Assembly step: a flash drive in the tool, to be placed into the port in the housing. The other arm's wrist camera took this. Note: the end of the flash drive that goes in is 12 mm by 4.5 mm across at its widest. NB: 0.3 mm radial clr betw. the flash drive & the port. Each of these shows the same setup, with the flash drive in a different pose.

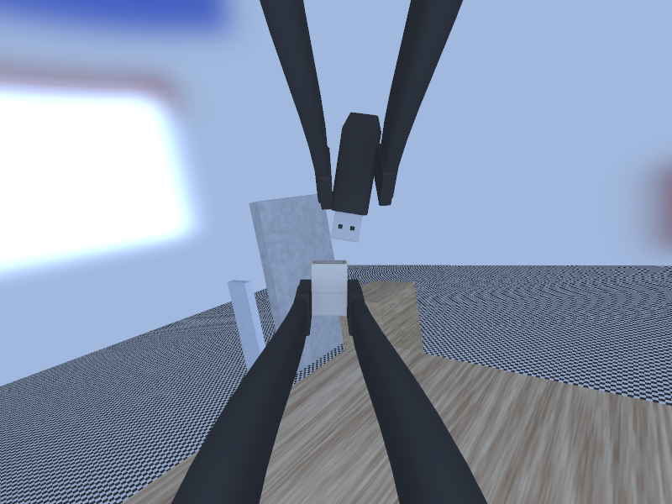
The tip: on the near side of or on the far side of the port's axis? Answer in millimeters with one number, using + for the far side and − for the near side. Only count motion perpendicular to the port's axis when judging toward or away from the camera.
1

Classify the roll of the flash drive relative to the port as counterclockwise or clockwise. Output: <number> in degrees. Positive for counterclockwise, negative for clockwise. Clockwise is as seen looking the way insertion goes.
-7

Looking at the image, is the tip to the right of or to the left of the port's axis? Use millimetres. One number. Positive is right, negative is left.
7

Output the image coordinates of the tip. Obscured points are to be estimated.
(344, 239)

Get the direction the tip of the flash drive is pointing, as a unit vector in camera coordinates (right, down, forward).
[-0.14, 0.97, 0.20]

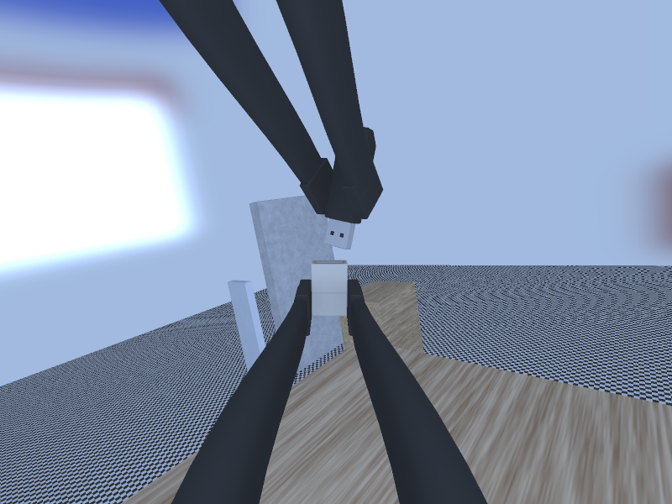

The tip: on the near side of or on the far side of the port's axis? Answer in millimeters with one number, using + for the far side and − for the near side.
4

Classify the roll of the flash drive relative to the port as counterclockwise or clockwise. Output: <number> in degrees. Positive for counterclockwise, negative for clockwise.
-36

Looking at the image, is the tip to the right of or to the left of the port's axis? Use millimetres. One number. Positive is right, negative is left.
4

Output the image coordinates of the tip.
(337, 246)

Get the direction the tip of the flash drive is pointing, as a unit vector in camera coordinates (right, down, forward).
[-0.18, 0.97, 0.16]

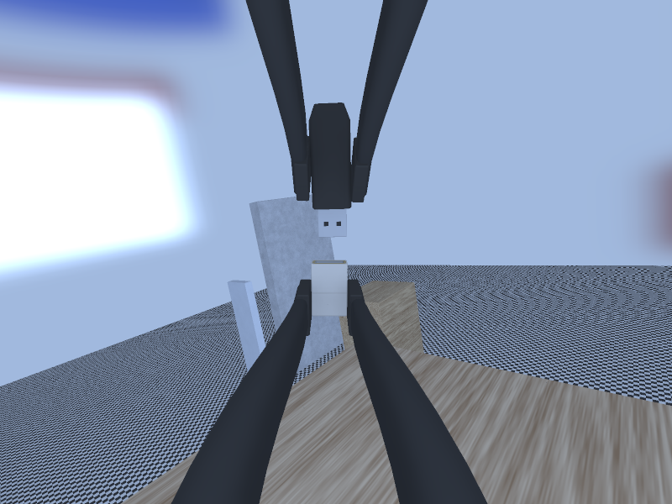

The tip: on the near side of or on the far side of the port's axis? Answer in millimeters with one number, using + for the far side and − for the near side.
-3

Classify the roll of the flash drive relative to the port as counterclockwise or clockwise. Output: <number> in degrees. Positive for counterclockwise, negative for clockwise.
-2

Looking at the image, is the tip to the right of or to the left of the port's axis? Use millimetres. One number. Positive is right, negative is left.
2

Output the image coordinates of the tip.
(333, 236)

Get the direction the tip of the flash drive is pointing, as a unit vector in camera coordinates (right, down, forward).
[0.03, 0.96, 0.26]

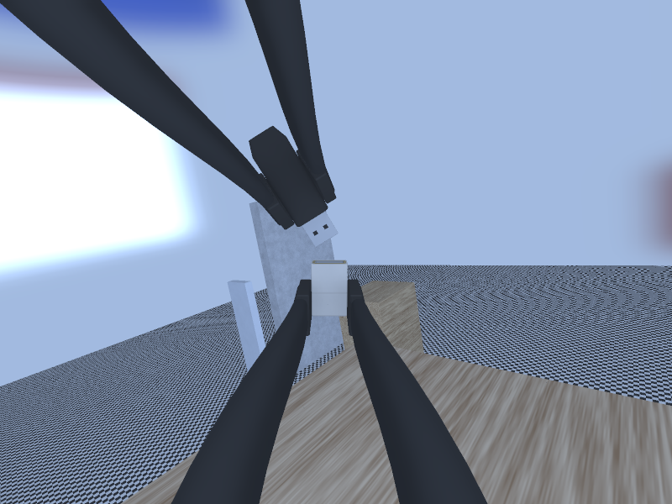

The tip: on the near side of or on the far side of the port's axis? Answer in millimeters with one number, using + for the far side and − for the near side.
4

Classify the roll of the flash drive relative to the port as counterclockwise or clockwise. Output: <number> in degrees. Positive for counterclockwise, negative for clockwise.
7

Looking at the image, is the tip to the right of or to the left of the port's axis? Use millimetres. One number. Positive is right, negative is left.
-1

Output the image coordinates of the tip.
(326, 239)

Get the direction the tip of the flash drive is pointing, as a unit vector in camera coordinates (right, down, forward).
[0.51, 0.81, 0.30]

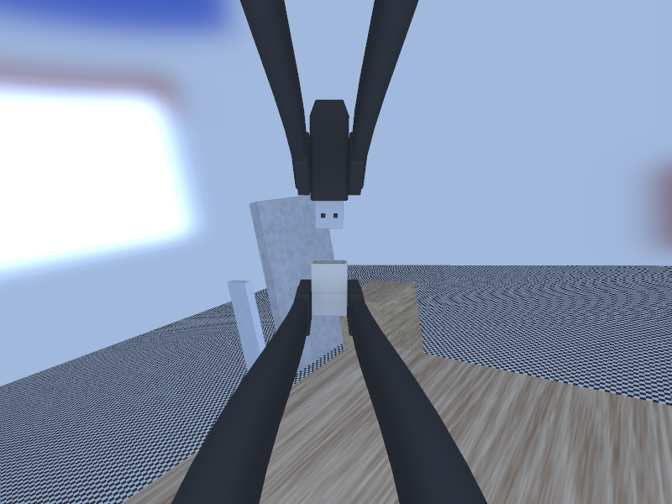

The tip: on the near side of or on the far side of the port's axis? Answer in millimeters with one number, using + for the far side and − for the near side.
0

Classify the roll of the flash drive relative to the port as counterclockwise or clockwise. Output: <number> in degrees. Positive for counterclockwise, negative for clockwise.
0

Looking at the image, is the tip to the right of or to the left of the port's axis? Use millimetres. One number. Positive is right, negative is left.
0

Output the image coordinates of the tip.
(329, 228)

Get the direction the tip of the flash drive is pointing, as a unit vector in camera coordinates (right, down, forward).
[0.00, 0.98, 0.18]

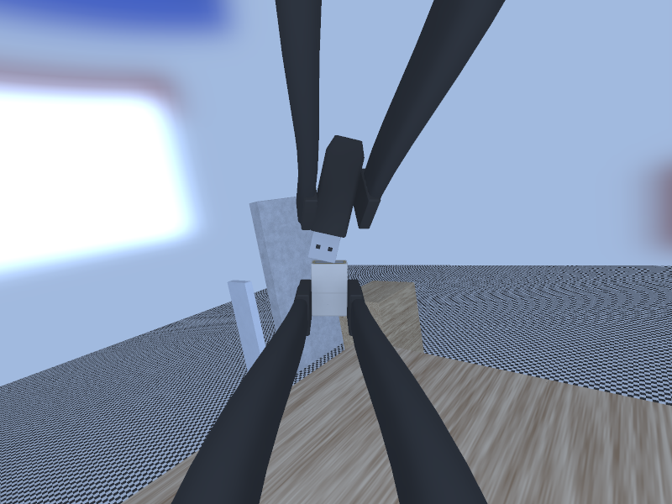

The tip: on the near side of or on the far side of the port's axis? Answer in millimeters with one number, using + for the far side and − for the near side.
-2

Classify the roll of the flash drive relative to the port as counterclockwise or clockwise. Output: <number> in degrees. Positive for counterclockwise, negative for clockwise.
1

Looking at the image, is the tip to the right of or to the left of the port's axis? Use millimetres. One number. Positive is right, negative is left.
-4

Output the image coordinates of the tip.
(321, 259)

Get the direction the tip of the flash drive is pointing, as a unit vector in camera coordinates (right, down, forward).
[-0.22, 0.96, 0.17]

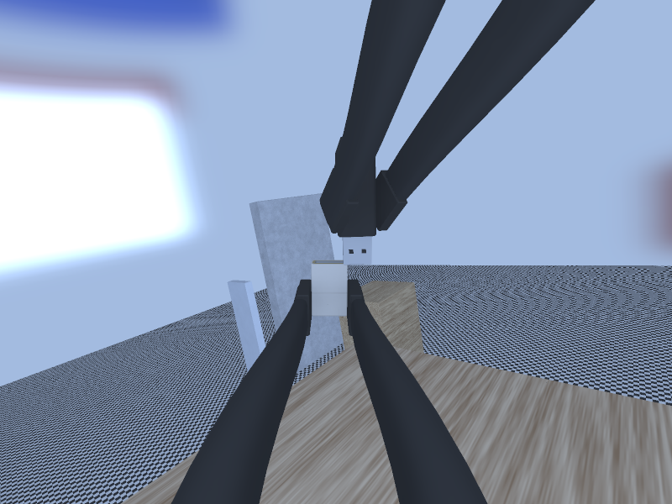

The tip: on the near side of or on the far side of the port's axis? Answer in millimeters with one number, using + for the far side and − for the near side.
-5

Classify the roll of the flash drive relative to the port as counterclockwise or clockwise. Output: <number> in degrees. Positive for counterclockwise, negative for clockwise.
-1

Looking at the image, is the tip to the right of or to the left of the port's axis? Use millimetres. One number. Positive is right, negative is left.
12

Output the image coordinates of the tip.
(357, 263)

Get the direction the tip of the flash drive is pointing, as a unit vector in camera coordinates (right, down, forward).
[0.04, 0.99, 0.16]

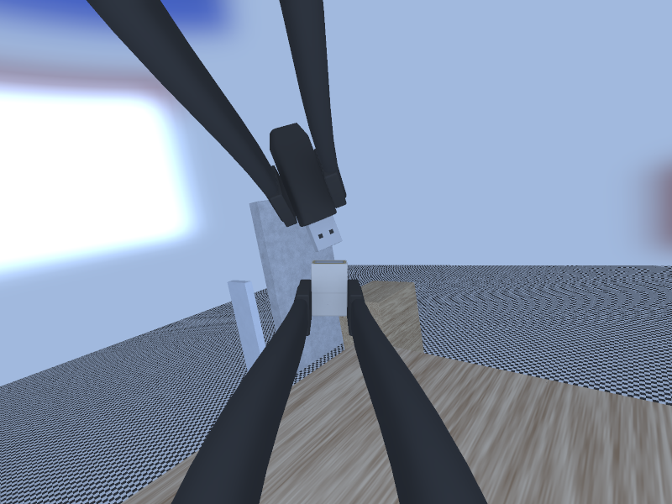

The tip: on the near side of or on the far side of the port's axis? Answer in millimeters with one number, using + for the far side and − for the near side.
-3

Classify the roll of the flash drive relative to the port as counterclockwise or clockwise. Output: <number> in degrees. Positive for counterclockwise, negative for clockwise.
24

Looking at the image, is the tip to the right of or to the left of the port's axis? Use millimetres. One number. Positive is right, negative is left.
0

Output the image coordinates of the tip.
(328, 246)

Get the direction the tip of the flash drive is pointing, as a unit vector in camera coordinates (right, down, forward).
[0.36, 0.92, 0.15]
